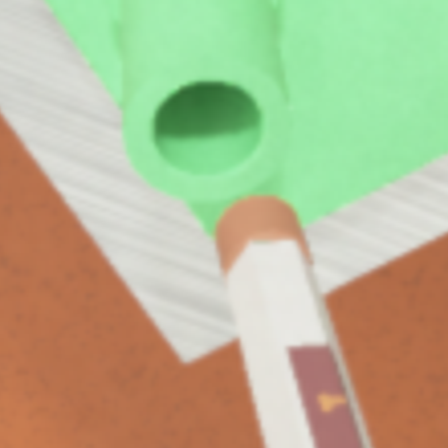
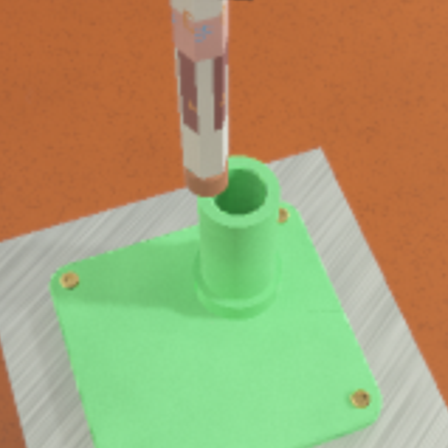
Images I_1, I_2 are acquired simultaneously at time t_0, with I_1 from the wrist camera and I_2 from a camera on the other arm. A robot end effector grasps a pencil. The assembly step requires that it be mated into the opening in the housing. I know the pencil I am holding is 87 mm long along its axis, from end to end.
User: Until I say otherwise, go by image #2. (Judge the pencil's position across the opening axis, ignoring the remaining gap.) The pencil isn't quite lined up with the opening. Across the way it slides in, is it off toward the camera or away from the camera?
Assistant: toward

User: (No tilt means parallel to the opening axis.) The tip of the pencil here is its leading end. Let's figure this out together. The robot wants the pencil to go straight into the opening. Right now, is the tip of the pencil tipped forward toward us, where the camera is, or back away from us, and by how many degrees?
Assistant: Back away from us, 5 degrees.

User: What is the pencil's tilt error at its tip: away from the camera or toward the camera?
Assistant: The tip is off by 5° away from the camera.
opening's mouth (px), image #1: [208, 130]
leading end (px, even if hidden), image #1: [256, 226]
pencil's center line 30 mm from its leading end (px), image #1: [309, 411]
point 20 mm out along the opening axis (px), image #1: [218, 240]
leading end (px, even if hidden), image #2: [206, 180]
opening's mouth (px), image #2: [238, 190]
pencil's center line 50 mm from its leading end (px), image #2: [201, 32]
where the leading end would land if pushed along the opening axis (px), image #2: [207, 204]
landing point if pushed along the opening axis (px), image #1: [249, 175]

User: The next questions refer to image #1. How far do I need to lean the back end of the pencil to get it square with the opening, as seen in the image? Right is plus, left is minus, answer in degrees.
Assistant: -5°

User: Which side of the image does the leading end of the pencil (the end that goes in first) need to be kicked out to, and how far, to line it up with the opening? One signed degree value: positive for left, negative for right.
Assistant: -5°
